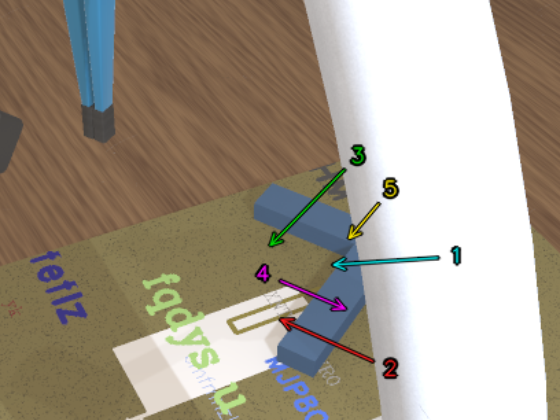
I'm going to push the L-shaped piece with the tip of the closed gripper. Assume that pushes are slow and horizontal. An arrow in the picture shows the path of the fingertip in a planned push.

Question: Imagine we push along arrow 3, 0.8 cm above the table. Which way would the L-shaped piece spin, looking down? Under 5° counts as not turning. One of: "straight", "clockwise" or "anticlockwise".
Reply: anticlockwise
